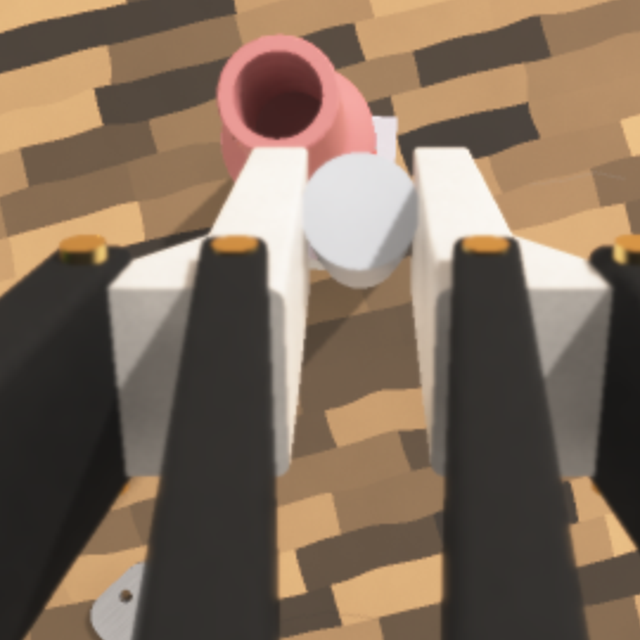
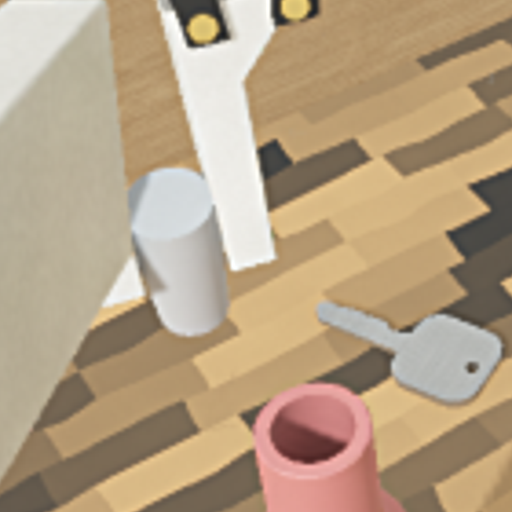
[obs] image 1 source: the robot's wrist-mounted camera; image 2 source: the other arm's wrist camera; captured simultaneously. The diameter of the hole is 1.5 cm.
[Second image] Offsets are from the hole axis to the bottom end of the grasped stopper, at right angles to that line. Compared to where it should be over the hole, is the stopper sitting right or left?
left
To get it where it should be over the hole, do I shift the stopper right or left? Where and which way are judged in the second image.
right
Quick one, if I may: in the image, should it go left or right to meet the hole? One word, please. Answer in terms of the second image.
right
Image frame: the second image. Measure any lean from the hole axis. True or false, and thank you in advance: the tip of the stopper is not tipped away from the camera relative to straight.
False
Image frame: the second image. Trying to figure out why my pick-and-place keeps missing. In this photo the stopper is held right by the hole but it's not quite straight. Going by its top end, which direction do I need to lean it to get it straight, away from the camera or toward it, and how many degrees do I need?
Away from the camera, 5°
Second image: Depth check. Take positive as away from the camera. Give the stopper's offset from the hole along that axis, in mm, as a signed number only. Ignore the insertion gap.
+25
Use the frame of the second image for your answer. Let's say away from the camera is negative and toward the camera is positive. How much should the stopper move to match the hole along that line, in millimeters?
+25 mm
